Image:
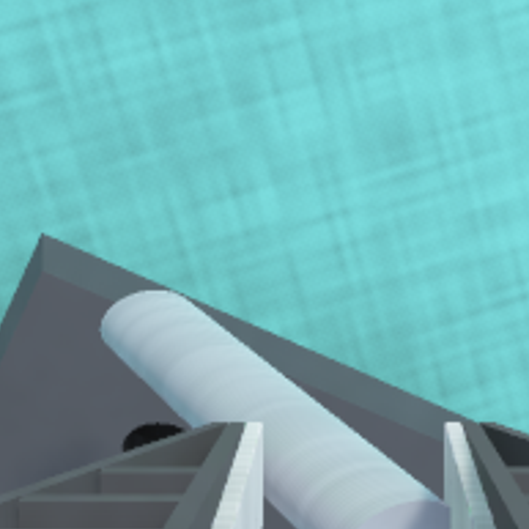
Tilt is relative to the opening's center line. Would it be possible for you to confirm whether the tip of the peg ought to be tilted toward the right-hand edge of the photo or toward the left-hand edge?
It ought to be tilted toward the right-hand edge.
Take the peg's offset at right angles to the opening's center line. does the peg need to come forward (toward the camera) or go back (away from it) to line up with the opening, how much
back, 25.8 mm
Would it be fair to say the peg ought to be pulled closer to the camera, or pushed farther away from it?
pushed
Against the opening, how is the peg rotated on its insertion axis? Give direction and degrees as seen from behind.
Anticlockwise 26°
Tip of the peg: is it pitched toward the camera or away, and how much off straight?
Toward, 11°
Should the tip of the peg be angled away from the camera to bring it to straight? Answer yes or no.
yes
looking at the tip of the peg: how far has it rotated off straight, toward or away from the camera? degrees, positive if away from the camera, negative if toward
-11°
